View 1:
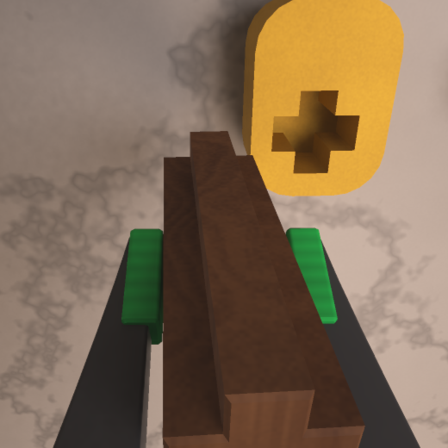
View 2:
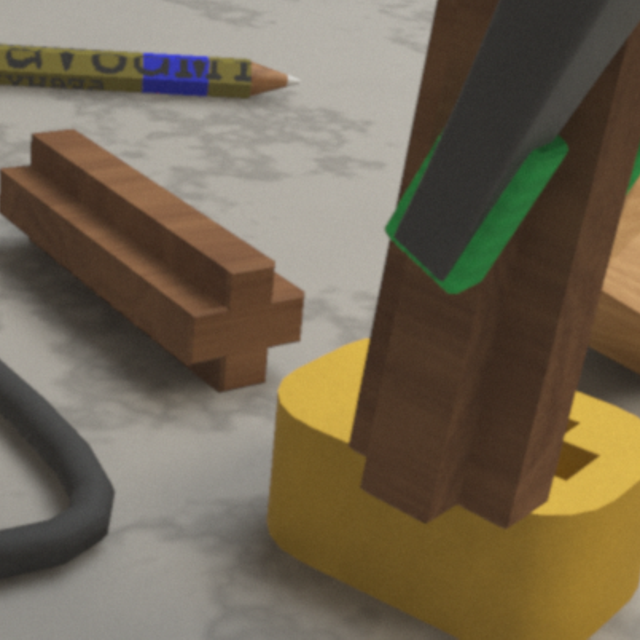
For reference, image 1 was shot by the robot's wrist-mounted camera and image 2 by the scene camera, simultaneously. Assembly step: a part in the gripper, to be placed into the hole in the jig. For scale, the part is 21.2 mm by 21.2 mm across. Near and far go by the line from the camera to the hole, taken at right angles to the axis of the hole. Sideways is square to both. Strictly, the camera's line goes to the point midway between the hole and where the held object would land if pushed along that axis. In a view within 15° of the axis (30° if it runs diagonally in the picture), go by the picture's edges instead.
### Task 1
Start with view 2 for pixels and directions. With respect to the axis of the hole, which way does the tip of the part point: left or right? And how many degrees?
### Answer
5° left
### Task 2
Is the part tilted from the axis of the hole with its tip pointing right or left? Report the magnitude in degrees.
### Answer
5° left
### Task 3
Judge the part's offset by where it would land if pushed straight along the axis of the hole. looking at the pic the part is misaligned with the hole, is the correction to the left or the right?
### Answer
to the right
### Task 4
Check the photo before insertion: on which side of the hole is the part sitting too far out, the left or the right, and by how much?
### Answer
The left, 6.9 mm
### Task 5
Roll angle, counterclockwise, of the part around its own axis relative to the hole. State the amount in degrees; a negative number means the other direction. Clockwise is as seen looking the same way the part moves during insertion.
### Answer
0
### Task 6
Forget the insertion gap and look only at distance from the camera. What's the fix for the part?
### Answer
Move it away from the camera.
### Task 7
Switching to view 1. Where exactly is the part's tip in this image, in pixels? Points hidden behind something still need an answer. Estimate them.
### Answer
[208, 171]
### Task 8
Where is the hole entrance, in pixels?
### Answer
[314, 133]
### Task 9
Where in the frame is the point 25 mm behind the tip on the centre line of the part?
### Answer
[218, 226]
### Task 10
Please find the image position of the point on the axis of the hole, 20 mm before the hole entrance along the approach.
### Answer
[338, 161]
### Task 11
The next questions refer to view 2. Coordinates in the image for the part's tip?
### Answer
[445, 478]
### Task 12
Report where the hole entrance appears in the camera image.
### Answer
[510, 438]
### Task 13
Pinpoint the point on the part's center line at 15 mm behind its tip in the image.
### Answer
[473, 357]
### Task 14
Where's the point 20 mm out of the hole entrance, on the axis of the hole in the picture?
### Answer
[531, 295]
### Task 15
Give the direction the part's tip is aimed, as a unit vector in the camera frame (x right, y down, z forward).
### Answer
[-0.18, 0.91, 0.37]
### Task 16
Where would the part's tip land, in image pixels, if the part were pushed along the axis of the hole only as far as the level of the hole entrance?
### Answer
[437, 540]
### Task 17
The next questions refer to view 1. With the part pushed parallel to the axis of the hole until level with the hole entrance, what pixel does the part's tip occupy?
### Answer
[206, 160]
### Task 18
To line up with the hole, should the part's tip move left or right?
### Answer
right
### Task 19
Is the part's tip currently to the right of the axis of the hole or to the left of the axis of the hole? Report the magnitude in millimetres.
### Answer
27.7 mm left
